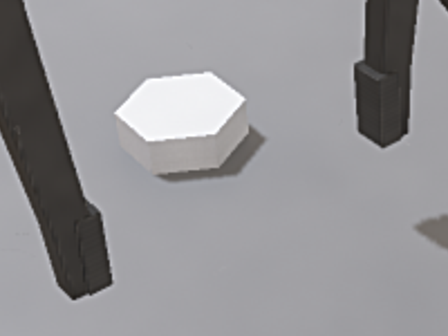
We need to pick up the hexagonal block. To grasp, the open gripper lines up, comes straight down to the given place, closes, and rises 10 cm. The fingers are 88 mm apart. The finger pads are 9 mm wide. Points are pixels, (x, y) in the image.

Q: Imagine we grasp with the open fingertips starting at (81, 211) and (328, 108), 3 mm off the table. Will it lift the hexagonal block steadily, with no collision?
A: No.
